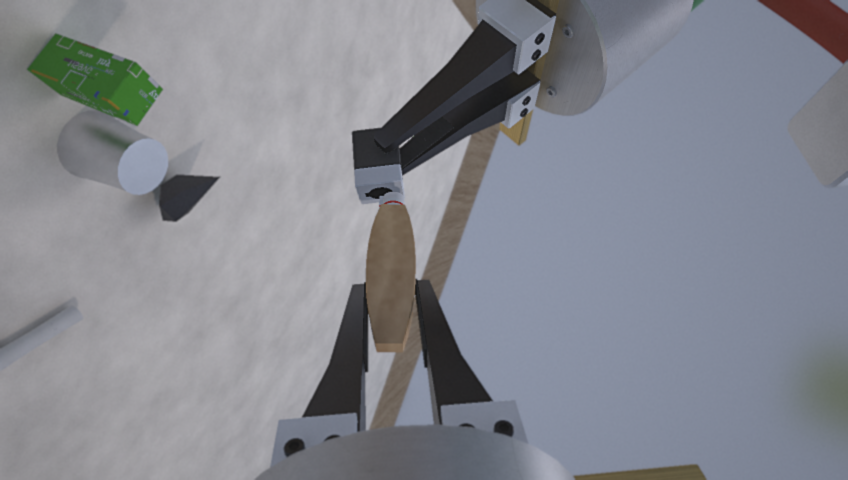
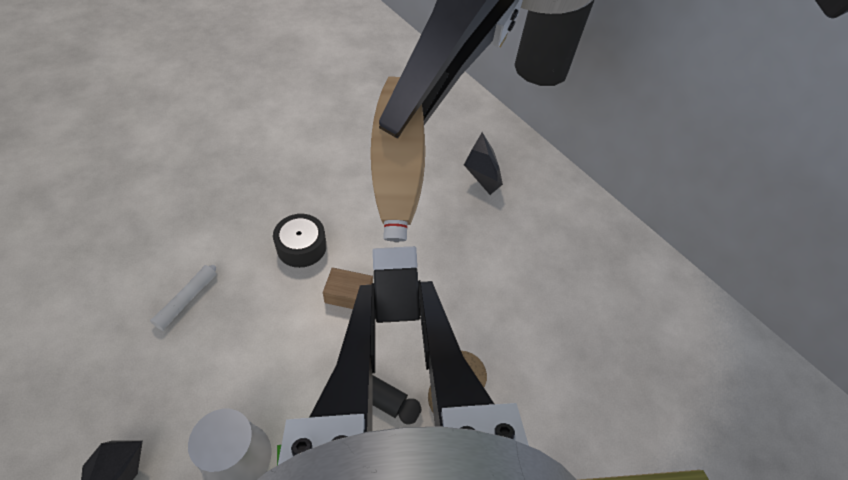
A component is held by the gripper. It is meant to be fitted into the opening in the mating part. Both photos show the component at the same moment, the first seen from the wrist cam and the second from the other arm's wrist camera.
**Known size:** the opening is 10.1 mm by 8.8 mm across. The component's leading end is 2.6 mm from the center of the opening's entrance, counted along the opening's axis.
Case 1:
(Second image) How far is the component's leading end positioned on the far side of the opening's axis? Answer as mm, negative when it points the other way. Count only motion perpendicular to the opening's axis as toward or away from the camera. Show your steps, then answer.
The second image: leading end at (395, 239), opening at (394, 248)
The first image: leading end at (393, 197), opening at (380, 193)
Let g be the gap along the axis, d the offset away from the second image's camera, and s the offset to the right in the second image
s ≈ 0.4 mm
In the second image it looks 2.8 mm out along the axis: 1.0 g - 0.05 d = 2.8
In the first image it looks 4.6 mm across the axis (right is positive): -1.0 d - 0.08 s = 4.6
Solving: g = 2.6 mm, d = -4.6 mm
Answer: -4.6
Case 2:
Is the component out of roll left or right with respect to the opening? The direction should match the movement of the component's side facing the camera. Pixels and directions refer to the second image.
left
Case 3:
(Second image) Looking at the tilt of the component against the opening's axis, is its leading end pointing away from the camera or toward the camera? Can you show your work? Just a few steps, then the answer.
Leading end at (395, 239)
30 mm back along its center line: (399, 153)
If it were straight, that would be at (390, 150)
The difference has a component of 2.1 px away from the camera
At about 0.71 px/mm, that's 2.1 / 0.71 = 3.0 mm
Its tail end leans asin(3.0 / 30) = 6° that way, so its leading end points toward the camera
Answer: toward
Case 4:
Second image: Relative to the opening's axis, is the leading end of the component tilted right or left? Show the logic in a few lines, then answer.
Leading end at (395, 239)
30 mm back along its center line: (399, 153)
If it were straight, that would be at (390, 150)
The difference has a component of 8.5 px right
At about 2.96 px/mm, that's 8.5 / 2.96 = 2.9 mm
Its tail end leans asin(2.9 / 30) = 6° that way, so its leading end points left
Answer: left
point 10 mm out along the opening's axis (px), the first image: (382, 217)
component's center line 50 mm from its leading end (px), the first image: (389, 330)
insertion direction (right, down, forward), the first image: [-0.11, -0.91, 0.40]
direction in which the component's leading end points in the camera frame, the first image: [0.00, -0.87, 0.49]
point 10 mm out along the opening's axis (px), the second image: (392, 219)
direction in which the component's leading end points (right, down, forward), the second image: [-0.03, 0.99, -0.17]
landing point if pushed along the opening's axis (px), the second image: (395, 247)
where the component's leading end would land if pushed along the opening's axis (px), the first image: (393, 191)
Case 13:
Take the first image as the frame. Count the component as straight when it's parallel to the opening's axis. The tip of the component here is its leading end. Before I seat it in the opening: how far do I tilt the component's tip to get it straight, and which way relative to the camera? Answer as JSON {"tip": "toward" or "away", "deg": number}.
{"tip": "toward", "deg": 5}
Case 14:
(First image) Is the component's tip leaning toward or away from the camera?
It's leaning away from the camera.
